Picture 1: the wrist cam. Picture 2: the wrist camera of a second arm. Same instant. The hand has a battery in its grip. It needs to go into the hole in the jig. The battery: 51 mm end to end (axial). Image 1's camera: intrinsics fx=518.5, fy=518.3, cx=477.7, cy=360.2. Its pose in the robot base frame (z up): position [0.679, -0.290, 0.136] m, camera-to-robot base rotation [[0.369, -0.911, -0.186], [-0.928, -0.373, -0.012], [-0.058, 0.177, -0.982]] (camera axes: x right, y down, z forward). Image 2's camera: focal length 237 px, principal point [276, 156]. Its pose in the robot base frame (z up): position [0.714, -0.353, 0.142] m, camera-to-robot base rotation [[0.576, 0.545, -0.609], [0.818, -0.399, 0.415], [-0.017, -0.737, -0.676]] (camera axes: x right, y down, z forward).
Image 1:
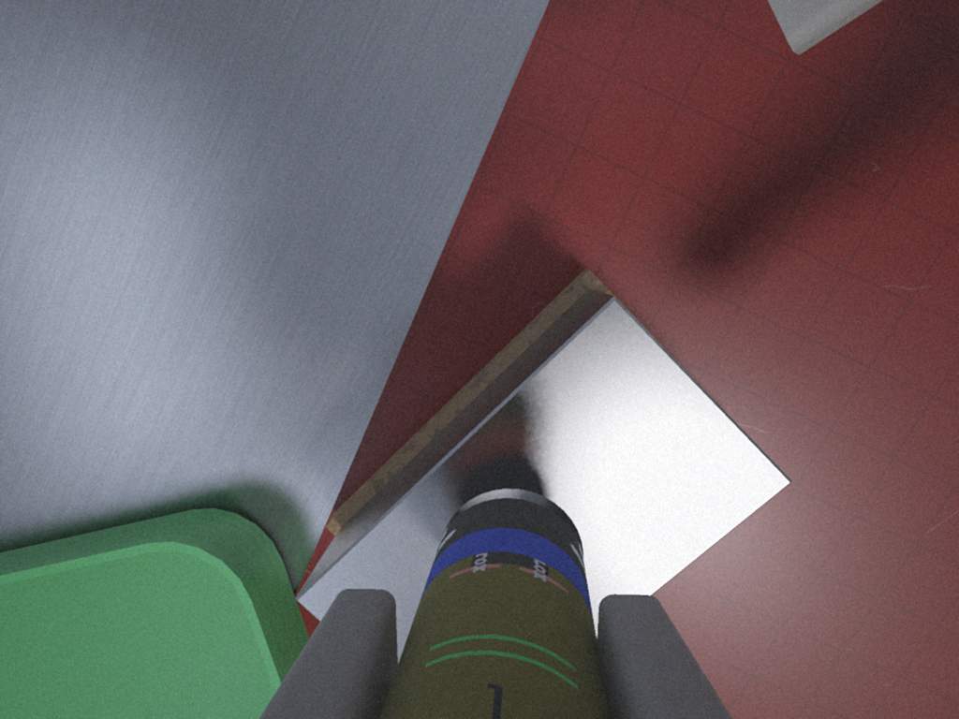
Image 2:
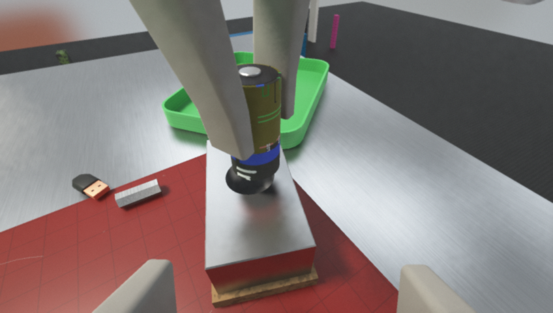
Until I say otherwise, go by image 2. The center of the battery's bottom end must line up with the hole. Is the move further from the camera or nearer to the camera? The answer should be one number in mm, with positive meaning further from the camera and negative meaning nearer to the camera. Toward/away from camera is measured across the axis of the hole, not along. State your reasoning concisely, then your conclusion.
Image 2: tip at [256, 164], hole at [250, 175]
Image 1: tip at [509, 565], hole at [511, 556]
Let g be the gap along the axis, d the offset away from image 2's camera, and s the offset to the right in image 2
s ≈ 4.2 mm
In image 2 it looks 5.7 mm out along the axis: 0.69 g + 0.73 d - 0.02 s = 5.7
In image 1 it looks -0.3 mm across the axis (right is positive): -0.75 d - 0.66 s = -0.3
Solving: g = 11.9 mm, d = -3.3 mm
Answer: 3.3
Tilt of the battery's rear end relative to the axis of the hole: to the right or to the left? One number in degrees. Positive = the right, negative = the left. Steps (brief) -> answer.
Tip at [256, 164]
50 mm back along its center line: [250, 73]
If it were straight, that would be at [246, 75]
The difference has a component of 3.5 px to the right
At about 2.45 px/mm, that's 3.5 / 2.45 = 1.4 mm
Its rear end leans asin(1.4 / 50) = 2° that way, so its tip points to the left
Answer: 2
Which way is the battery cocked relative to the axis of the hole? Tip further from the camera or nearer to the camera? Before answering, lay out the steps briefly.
If it were straight, the battery would be seen about 46° from end-on
It's seen about 48° from end-on
Its rear end leans 48 - 46 = 2° further from the camera, so its tip points nearer to the camera
Answer: nearer
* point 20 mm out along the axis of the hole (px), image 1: [511, 623]
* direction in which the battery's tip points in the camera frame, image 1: [0.11, -0.18, 0.98]
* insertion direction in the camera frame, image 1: [0.06, -0.18, 0.98]
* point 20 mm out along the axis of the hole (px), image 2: [246, 149]
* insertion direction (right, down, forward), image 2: [0.02, 0.74, 0.68]
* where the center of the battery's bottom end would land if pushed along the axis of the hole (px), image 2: [257, 178]
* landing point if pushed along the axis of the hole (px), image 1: [509, 532]
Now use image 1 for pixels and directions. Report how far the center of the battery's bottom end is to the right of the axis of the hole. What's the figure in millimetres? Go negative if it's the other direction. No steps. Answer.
-0.3
